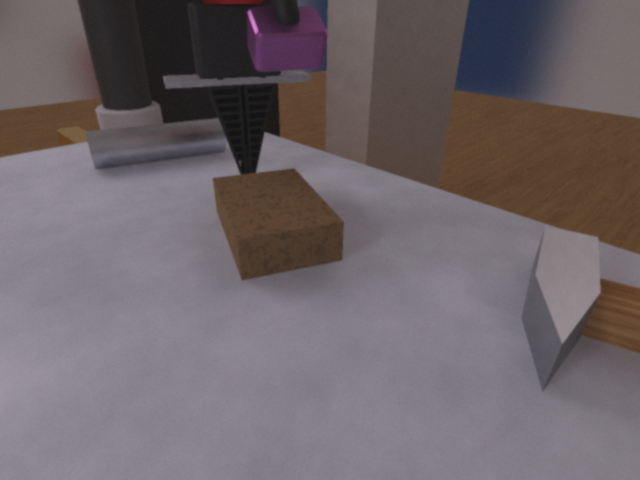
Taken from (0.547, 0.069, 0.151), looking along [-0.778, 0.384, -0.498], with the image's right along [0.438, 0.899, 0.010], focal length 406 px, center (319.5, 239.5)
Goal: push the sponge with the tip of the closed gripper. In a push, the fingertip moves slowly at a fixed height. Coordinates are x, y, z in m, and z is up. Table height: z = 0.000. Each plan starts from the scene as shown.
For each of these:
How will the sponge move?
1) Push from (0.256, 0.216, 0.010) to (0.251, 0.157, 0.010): It slides, and turns counterclockwise by about 35° (seen from above).
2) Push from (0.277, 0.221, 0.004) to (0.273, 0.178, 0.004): It slides, and turns counterclockwise by about 5° (seen from above).
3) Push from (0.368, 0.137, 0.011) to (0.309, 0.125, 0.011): It slides, and turns clockwise by about 15° (seen from above).
